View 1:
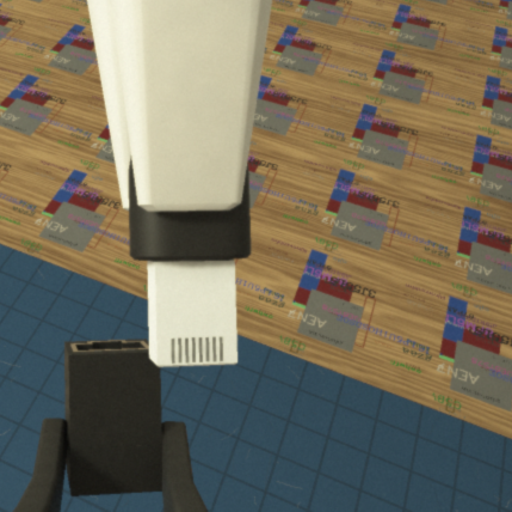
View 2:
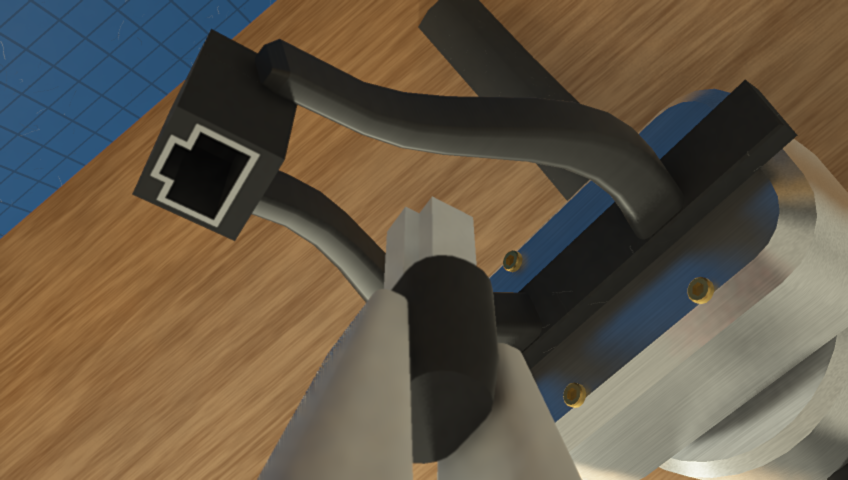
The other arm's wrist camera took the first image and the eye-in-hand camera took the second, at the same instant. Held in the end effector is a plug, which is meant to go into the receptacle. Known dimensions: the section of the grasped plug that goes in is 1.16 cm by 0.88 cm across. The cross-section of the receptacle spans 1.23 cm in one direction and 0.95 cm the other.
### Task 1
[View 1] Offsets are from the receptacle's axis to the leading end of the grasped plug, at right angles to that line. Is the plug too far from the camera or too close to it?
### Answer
Too close to the camera, by 28 mm.
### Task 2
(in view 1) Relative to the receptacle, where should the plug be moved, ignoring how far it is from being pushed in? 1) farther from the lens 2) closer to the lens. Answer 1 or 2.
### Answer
1
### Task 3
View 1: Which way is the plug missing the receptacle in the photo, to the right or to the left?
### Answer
It's missing it to the right.
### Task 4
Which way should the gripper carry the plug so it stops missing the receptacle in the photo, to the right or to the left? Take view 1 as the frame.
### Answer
It should carry it to the left.
